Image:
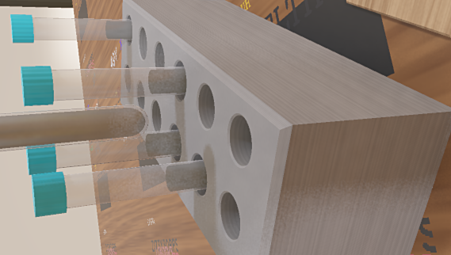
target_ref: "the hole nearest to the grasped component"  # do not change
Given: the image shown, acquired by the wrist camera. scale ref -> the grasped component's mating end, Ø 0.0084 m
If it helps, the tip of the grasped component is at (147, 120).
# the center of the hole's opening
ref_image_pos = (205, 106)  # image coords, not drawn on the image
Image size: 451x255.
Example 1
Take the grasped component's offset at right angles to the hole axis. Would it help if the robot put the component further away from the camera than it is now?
Yes
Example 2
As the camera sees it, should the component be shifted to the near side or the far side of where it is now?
the far side
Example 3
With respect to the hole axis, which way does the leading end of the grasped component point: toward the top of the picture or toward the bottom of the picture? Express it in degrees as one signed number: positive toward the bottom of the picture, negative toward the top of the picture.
-1
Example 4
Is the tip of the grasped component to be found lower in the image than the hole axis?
Yes
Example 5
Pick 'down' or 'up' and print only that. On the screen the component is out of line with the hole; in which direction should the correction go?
up
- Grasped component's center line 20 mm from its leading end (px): (63, 127)
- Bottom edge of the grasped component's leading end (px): (148, 128)
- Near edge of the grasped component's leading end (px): (149, 120)
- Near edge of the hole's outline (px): (213, 106)
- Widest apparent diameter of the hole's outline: 45 px
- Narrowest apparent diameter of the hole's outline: 17 px
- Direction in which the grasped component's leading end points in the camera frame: [0.90, -0.09, 0.42]
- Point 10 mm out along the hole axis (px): (169, 109)
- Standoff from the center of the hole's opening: 16.2 mm
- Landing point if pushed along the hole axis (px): (207, 116)
